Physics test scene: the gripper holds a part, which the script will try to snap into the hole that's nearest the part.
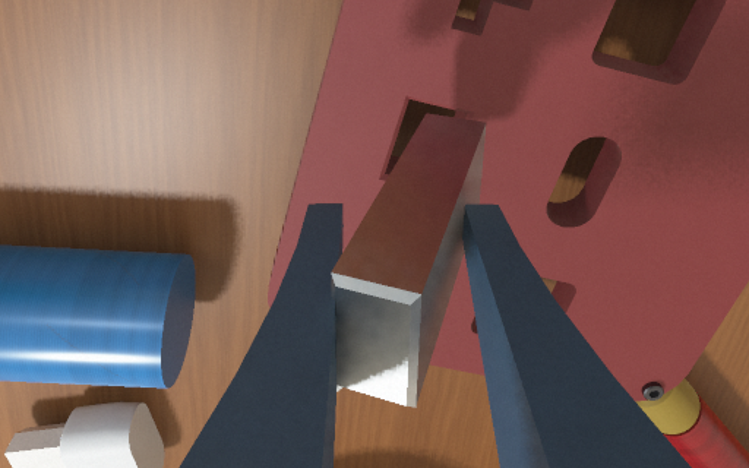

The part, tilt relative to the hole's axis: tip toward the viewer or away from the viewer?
away
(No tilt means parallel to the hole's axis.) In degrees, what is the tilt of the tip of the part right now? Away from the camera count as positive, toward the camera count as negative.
+7°
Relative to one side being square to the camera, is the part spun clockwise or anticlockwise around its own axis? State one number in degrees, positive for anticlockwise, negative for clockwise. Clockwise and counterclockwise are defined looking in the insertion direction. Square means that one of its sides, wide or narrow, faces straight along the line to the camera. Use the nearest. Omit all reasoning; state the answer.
17
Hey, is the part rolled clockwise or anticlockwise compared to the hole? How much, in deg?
15° anticlockwise
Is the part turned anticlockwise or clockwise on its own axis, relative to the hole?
anticlockwise
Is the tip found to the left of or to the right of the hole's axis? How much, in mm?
4.3 mm right
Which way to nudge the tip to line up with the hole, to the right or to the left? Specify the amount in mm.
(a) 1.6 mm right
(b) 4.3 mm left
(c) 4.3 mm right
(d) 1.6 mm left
b
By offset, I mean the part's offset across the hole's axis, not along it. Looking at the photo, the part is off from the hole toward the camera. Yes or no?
Yes
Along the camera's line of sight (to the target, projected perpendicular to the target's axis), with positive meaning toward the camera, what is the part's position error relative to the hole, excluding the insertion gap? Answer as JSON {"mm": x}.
{"mm": 4.0}
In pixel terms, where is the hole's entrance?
[425, 146]
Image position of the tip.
[454, 157]
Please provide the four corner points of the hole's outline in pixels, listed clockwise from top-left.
[409, 101], [468, 115], [440, 189], [384, 176]
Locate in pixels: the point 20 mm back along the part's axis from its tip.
[422, 230]
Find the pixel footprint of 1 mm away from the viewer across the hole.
4.9
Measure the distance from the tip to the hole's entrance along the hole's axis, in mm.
11.2
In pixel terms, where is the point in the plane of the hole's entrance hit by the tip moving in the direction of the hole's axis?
[445, 122]
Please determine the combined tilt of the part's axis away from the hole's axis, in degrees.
19
